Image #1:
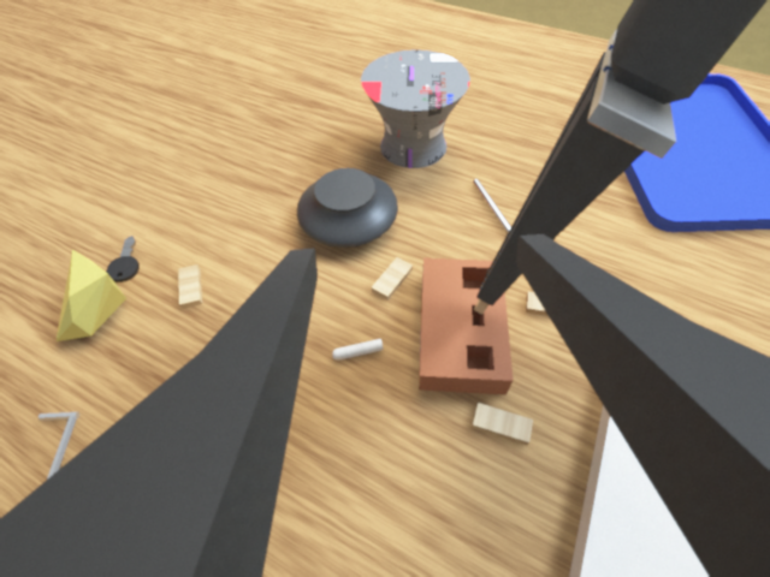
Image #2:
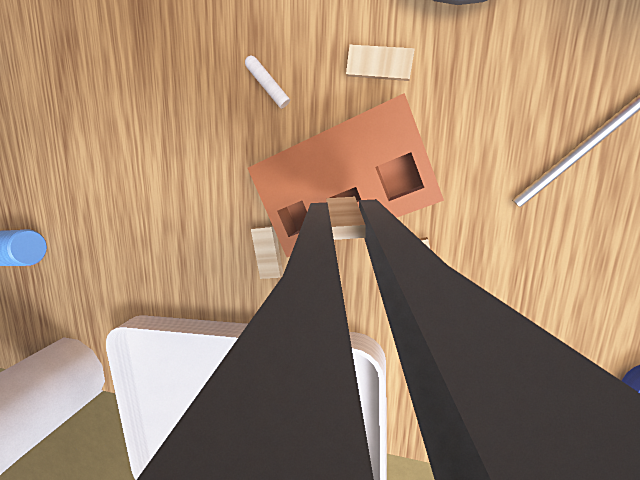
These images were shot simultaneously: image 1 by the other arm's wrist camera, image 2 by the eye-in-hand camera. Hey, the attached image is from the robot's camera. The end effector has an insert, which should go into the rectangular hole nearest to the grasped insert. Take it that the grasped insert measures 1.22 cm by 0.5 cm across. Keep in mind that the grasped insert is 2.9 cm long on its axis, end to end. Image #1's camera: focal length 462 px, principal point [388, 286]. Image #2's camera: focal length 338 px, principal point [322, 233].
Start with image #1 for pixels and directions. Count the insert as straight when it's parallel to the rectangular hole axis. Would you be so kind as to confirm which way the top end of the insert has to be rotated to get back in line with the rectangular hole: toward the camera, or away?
Toward
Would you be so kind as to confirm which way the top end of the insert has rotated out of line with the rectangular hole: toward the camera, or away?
Away
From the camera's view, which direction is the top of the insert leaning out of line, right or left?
Right
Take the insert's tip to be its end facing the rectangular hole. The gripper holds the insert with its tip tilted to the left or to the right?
The tip is tilted to the left.
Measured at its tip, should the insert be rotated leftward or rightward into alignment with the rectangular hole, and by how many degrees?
Rightward, 15.0°
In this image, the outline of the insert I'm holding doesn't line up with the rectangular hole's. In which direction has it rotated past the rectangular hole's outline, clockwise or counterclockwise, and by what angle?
Clockwise, 21.7°.
